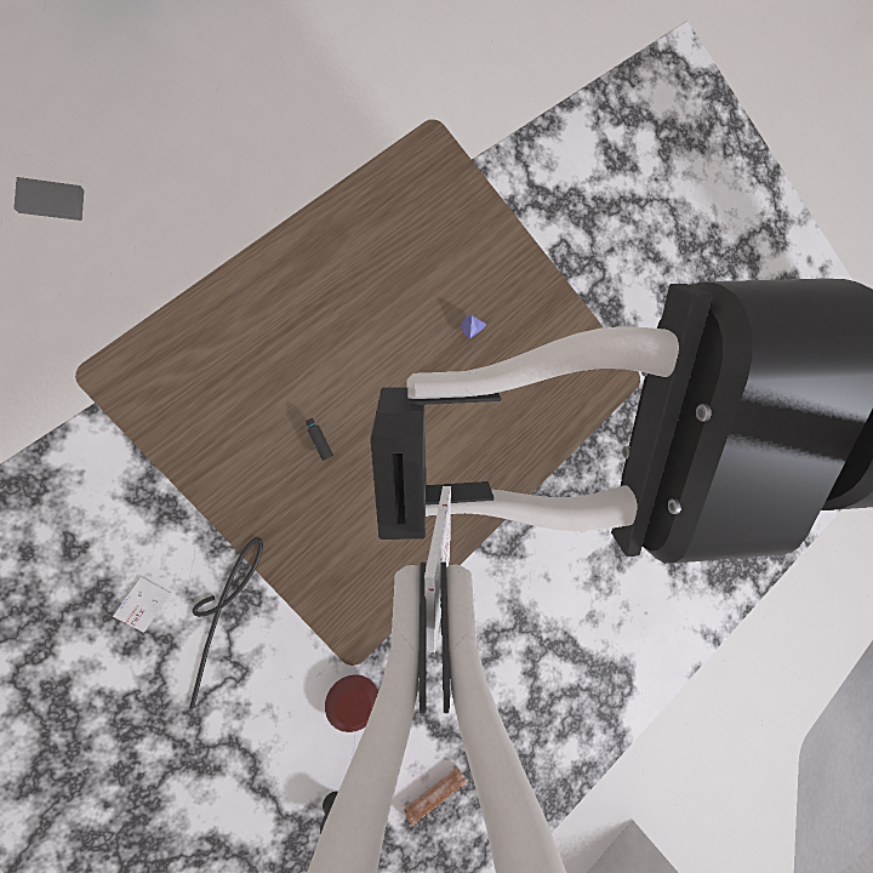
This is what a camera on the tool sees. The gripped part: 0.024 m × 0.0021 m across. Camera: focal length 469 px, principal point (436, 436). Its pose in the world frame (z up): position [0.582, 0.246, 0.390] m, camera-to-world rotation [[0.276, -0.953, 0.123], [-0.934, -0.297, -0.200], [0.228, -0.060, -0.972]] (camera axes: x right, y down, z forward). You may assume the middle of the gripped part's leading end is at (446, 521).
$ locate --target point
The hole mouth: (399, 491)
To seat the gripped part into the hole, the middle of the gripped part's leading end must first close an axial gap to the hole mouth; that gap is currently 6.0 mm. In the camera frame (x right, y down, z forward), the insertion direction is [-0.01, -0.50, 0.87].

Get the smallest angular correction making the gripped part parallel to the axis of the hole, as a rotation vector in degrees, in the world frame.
[6, 3, 4]
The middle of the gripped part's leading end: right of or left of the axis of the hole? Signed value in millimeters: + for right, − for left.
13.2
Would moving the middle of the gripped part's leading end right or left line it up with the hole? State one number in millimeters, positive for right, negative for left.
-13.2
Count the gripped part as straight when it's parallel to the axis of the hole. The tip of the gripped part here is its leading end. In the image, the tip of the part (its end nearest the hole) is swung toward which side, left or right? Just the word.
right
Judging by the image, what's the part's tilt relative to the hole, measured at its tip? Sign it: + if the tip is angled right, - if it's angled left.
8°
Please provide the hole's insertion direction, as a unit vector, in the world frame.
[0.58, -0.01, -0.82]
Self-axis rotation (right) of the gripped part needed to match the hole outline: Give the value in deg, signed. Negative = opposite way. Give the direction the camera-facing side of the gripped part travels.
0
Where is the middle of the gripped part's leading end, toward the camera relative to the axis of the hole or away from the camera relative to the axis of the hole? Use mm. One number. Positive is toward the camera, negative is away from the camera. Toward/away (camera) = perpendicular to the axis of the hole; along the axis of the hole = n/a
-5.5
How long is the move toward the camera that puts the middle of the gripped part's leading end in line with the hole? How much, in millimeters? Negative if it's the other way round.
5.5
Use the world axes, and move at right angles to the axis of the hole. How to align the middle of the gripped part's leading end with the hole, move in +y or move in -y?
+y
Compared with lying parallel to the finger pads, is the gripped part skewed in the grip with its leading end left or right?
Right
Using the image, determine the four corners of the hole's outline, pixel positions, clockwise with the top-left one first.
(393, 454), (402, 454), (405, 525), (397, 525)
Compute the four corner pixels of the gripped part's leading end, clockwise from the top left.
(443, 485), (450, 486), (450, 554), (442, 553)
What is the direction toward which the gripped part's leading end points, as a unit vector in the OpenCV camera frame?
[0.13, -0.49, 0.86]
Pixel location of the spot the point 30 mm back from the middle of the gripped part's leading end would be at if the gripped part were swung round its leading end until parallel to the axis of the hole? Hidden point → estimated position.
(451, 610)
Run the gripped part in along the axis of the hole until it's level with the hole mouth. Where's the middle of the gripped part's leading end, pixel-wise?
(446, 507)
